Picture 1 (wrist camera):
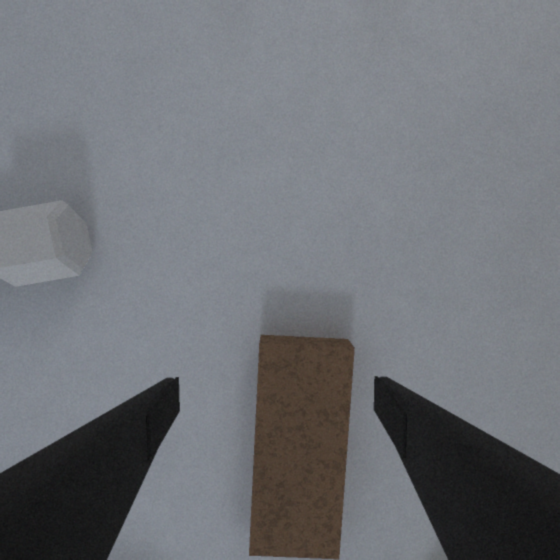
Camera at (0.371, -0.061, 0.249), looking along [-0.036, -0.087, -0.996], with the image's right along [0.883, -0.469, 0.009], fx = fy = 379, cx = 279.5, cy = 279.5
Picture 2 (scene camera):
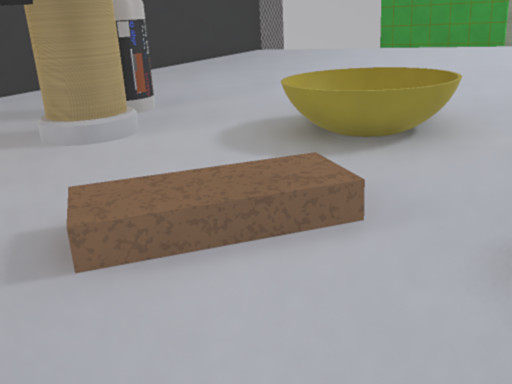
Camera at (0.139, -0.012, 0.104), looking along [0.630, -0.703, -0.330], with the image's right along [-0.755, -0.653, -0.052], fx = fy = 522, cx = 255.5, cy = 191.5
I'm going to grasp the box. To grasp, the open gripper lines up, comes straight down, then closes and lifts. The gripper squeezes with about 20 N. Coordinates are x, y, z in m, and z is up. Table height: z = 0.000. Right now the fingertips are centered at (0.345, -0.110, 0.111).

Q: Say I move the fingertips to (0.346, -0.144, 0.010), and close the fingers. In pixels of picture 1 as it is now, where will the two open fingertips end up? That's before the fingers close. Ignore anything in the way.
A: (246, 375) and (358, 375)

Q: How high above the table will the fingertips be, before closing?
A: 0.010 m

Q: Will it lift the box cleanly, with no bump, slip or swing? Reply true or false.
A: true

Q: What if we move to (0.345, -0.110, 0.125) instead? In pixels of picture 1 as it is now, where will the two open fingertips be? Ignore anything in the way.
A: (169, 409) and (384, 408)

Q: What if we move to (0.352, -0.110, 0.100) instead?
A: (200, 376) and (380, 375)

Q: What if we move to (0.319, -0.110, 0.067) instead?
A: (155, 383) and (303, 382)

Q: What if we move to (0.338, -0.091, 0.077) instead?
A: (164, 336) and (322, 335)

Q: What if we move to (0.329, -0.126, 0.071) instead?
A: (185, 404) and (335, 403)

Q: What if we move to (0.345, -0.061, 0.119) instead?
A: (102, 279) and (314, 278)

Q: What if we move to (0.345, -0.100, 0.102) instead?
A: (172, 363) and (356, 362)
